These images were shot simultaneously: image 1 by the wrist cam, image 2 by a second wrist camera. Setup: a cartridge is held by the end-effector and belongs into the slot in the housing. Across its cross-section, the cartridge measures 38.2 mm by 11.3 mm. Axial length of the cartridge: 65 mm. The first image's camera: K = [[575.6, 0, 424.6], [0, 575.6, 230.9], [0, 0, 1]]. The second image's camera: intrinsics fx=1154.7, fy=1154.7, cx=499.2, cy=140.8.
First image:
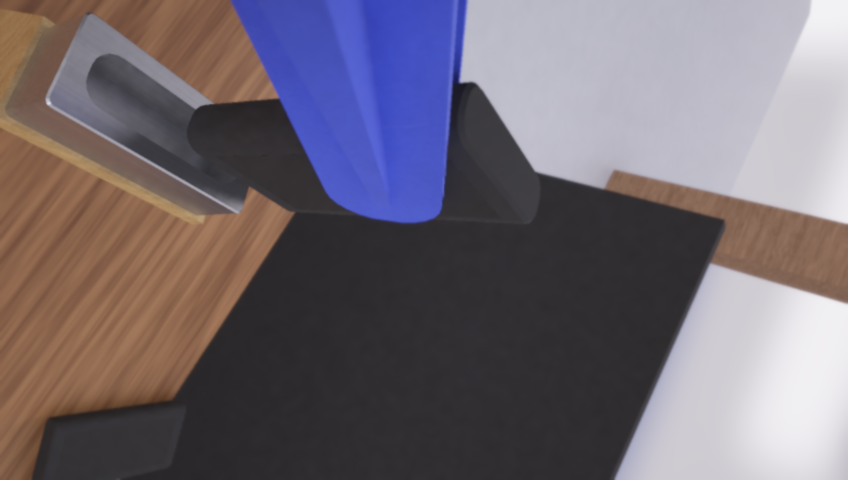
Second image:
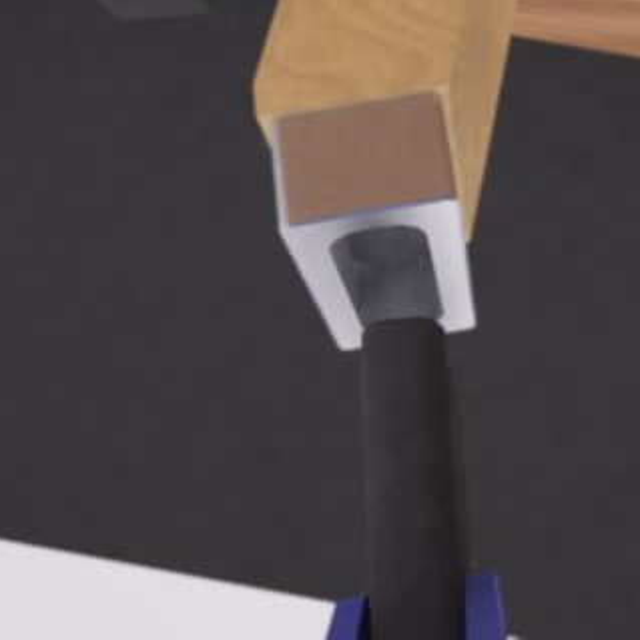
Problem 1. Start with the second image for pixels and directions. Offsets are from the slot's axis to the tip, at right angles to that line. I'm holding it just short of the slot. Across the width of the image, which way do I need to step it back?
To the left.
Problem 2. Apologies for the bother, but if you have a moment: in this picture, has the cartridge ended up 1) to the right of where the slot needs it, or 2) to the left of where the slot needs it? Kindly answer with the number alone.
1
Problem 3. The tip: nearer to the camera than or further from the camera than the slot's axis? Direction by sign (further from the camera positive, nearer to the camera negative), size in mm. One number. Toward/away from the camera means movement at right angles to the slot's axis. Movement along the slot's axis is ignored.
+18.6
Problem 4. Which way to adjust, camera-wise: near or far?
Near.
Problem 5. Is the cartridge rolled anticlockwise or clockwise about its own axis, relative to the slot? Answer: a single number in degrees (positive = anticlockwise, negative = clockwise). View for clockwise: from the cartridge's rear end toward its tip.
0
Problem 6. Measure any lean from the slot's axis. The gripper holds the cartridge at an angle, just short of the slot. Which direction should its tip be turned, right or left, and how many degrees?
Left, 5 degrees
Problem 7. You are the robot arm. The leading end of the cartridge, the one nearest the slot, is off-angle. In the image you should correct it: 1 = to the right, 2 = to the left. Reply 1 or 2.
2
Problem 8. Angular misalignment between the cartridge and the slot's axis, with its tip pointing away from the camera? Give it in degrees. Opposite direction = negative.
-1
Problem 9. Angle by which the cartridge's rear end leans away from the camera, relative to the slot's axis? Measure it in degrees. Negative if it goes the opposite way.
+1
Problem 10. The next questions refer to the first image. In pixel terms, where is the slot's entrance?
(174, 124)
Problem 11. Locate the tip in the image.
(251, 162)
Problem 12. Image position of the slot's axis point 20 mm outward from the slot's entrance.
(241, 112)
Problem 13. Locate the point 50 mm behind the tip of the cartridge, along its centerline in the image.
(435, 161)
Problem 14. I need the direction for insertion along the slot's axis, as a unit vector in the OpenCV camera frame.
[-0.87, 0.03, 0.50]
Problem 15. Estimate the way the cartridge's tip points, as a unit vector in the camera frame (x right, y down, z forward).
[-0.86, -0.06, 0.51]
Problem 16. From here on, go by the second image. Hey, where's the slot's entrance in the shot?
(391, 284)
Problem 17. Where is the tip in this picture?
(413, 356)
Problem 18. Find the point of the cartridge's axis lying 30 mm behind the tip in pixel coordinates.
(425, 574)
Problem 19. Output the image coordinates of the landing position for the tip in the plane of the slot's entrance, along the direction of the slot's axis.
(409, 327)
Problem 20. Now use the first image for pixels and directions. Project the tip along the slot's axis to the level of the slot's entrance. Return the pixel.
(238, 164)
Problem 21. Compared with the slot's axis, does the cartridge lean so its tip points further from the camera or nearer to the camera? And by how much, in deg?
Further, 2°
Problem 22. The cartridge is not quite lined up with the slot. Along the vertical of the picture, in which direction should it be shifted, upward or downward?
Upward
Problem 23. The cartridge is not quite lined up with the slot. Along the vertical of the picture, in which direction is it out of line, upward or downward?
Downward
